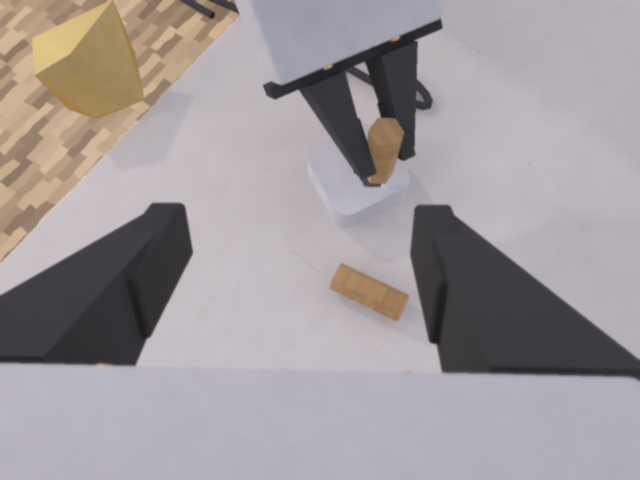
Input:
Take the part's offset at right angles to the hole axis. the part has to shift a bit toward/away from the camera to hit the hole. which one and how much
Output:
away, 3.2 mm
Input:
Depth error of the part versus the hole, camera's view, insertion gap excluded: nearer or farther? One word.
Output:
nearer
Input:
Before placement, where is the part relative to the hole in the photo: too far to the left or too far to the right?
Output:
It's too far to the right.
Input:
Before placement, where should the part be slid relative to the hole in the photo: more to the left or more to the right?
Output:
It should be slid more to the left.
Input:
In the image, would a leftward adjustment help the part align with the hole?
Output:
Yes
